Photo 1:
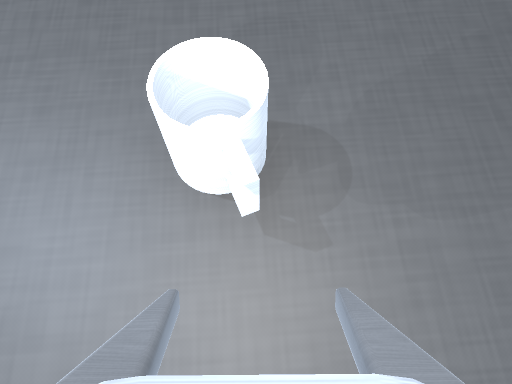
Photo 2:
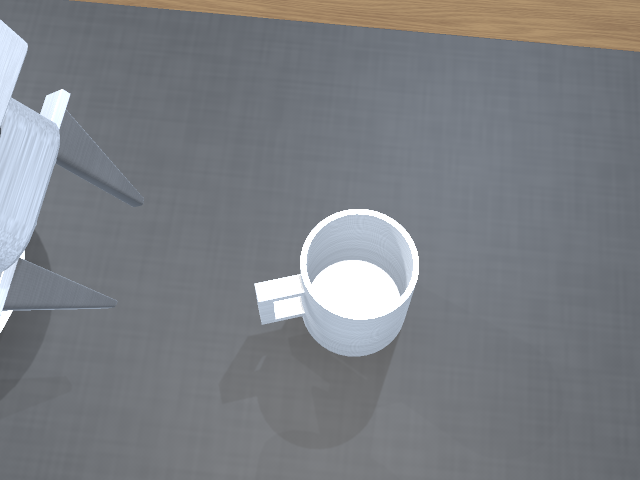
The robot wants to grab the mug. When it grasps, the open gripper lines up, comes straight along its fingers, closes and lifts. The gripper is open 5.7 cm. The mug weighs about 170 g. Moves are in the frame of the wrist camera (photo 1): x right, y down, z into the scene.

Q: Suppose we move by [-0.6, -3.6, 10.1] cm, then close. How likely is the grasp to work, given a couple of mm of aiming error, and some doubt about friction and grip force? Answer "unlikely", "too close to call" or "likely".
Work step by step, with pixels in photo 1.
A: Open fingertips: [201, 196] and [293, 196]
Their height above the table: 3.2 cm
Way in: clear.
The fingers overlap it by 1.7 cm from their tips.
Width at the pads: 1.3 cm
Once gripped, the pads press on it head-on.
Weight: about 170 g
Center of mass: [218, 133]
The pads can hold that.
Answer: likely
